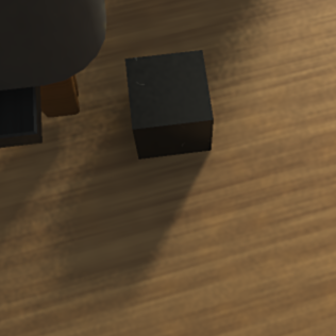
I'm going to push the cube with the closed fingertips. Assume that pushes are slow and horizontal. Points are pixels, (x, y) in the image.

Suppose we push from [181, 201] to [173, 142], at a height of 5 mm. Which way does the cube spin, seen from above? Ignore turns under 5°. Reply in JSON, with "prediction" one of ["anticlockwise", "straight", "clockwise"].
{"prediction": "straight"}
